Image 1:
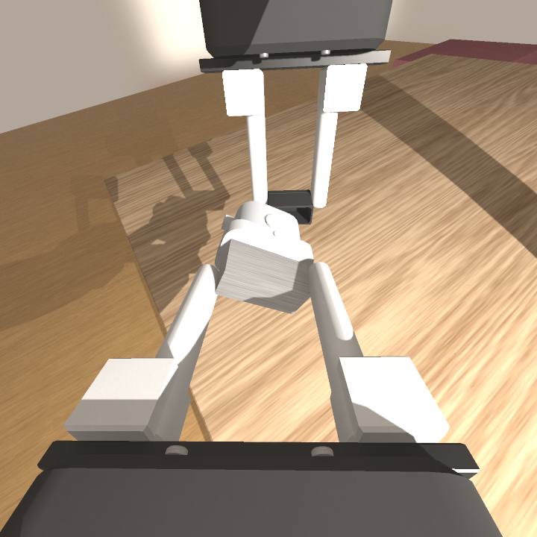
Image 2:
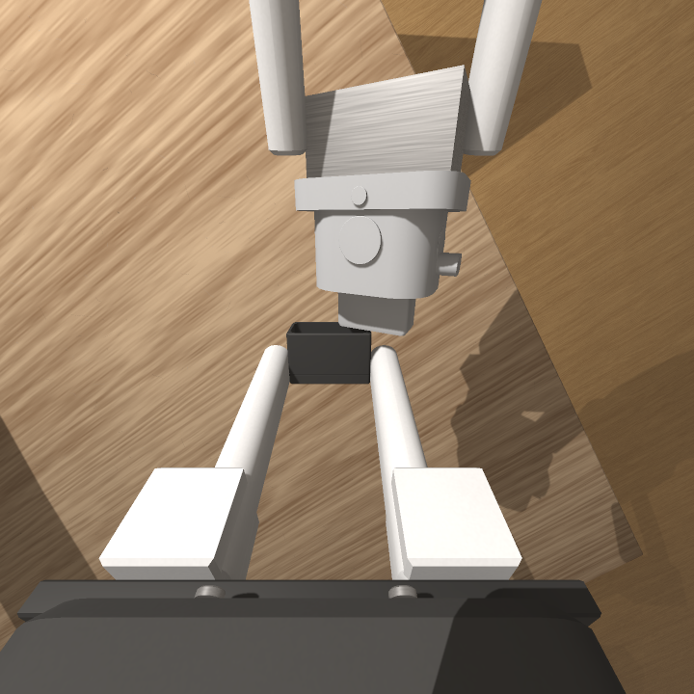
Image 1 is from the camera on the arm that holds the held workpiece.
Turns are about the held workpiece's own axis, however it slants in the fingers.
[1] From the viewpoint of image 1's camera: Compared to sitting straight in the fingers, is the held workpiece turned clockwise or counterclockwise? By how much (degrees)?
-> clockwise, 26.2°
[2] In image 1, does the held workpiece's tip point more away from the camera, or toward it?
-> away
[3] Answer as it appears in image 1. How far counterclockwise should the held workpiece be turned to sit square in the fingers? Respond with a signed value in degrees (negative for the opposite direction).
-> 26.2
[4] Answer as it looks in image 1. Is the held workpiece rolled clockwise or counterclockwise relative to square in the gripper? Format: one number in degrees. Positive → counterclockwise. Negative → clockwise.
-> -26.2
